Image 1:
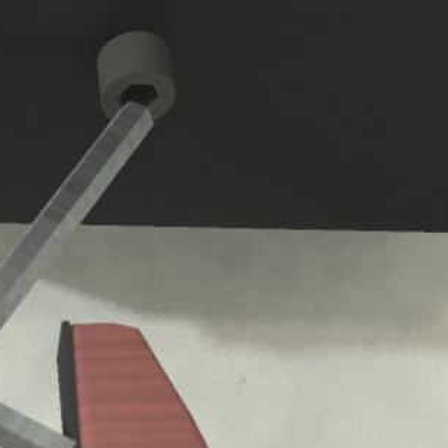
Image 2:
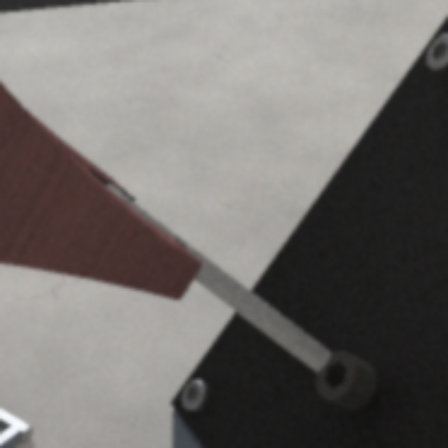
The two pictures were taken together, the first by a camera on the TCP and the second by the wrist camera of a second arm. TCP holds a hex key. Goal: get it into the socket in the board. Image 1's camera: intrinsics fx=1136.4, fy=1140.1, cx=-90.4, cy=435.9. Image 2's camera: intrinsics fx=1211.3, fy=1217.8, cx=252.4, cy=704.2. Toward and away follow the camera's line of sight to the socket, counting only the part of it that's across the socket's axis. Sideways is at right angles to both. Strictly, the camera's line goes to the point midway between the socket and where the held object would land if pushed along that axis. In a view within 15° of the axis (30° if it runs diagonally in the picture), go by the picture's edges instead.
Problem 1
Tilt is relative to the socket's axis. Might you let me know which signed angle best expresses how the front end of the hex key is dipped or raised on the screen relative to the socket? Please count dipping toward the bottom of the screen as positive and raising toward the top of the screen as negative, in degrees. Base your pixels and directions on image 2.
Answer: +8°
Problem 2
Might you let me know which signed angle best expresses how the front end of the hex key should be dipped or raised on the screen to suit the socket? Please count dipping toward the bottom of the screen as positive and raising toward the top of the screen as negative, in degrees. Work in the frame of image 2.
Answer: -8°
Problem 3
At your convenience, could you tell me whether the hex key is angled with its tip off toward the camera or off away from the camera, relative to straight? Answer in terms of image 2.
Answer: Toward
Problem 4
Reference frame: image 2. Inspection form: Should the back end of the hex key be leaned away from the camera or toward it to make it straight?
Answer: The back end should be leaned 32° toward the camera.
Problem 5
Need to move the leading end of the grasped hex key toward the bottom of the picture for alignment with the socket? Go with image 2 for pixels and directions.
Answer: yes
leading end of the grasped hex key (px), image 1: [137, 115]
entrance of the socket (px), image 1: [138, 98]
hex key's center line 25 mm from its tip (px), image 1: [24, 264]
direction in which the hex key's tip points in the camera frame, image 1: [0.55, -0.72, 0.42]
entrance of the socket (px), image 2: [335, 375]
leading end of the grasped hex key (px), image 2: [325, 362]
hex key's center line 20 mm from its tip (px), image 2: [228, 289]
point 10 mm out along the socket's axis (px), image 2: [299, 355]
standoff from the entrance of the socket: 3.4 mm
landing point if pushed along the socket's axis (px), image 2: [336, 369]
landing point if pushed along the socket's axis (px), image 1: [134, 93]
